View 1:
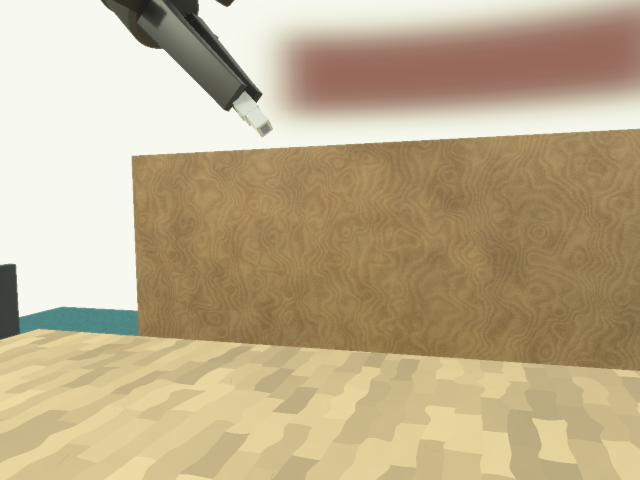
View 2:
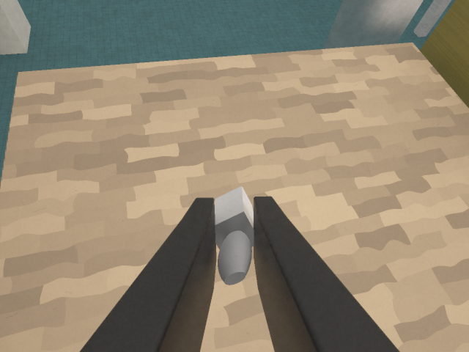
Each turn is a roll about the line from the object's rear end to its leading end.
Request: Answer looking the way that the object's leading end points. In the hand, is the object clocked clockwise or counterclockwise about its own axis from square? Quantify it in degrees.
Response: 26 degrees counterclockwise

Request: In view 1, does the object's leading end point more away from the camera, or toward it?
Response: toward

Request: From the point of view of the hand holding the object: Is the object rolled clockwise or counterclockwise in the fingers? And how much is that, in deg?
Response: 26 degrees counterclockwise

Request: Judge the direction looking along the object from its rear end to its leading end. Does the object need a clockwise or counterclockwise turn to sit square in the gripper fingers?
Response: clockwise
